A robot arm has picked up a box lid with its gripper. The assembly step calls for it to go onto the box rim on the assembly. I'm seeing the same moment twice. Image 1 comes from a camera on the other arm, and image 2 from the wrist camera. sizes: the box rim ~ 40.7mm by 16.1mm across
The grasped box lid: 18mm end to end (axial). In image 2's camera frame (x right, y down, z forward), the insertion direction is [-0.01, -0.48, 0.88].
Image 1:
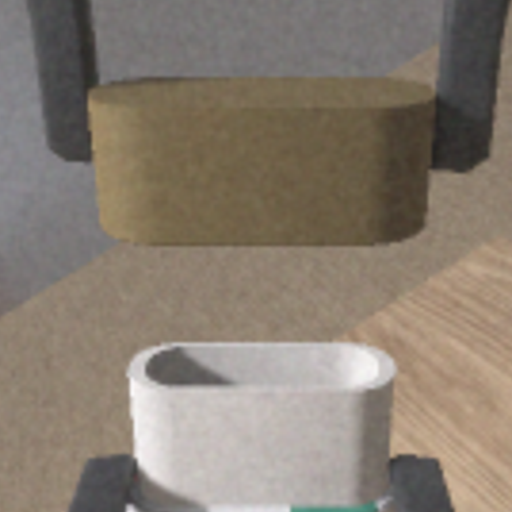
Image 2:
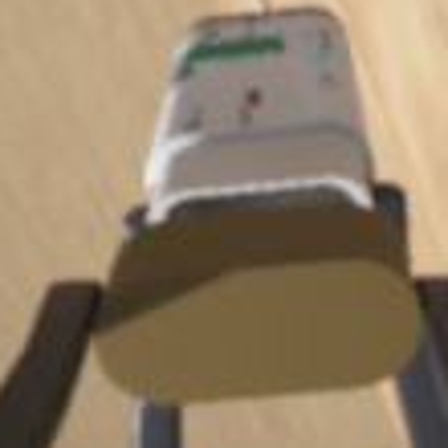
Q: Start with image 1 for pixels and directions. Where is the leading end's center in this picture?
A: (263,220)

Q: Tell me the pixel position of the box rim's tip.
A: (262,365)

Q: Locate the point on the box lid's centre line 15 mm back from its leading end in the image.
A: (262,113)

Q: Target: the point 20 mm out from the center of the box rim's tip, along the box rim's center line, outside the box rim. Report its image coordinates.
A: (260,239)

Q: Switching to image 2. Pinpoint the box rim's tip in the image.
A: (260,225)

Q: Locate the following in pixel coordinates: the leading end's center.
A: (259,271)

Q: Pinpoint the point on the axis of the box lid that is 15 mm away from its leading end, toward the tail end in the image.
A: (257,324)

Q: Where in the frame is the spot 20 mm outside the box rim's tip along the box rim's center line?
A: (258,283)

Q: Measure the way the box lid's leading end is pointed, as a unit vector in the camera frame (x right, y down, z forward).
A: [-0.01, -0.48, 0.88]

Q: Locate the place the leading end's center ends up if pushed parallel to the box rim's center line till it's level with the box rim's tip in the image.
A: (260,209)

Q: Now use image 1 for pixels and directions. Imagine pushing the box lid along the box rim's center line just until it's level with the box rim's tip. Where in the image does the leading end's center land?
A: (265,356)

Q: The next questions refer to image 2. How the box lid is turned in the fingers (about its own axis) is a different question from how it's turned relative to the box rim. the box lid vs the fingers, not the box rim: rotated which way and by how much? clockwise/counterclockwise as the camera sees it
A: counterclockwise, 5.5°

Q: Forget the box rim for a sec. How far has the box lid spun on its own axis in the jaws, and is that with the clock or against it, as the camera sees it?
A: 5.5 degrees against the clock

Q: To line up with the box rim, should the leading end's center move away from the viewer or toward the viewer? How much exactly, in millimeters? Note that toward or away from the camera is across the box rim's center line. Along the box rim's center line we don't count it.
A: Away, 3 mm

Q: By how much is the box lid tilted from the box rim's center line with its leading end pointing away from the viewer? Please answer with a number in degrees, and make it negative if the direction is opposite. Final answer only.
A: 0.0
